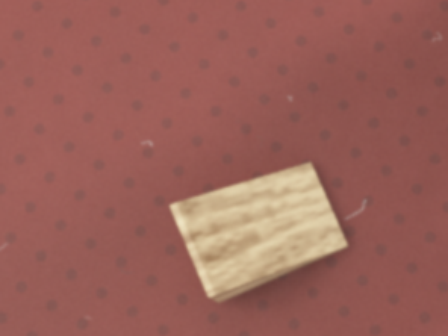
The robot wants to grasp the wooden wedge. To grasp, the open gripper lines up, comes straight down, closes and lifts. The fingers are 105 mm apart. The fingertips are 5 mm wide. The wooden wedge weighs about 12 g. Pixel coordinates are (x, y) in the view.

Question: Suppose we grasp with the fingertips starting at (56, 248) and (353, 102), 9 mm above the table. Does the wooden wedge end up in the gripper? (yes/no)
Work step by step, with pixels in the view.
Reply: Way in: clear.
Between the pads: nothing. They close 5 mm to the side of it.
Answer: no
